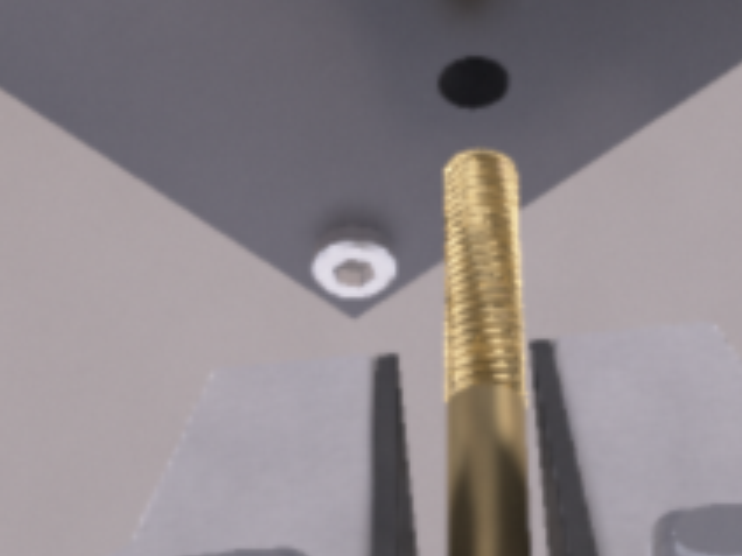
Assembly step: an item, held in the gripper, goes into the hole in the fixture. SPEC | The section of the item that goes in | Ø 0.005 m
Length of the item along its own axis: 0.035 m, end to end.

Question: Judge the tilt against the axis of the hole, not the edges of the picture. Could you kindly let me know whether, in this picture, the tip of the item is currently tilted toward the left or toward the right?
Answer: The tip is tilted toward the right.

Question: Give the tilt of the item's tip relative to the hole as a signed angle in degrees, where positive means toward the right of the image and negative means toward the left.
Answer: +2°

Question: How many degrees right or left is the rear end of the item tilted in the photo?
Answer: 2° left.

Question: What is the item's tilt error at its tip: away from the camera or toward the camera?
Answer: The tip is off by 3° toward the camera.

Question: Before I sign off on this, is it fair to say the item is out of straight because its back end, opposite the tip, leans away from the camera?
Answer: Yes

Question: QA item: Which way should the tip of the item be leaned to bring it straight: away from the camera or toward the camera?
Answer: The tip should be leaned 3° away from the camera.
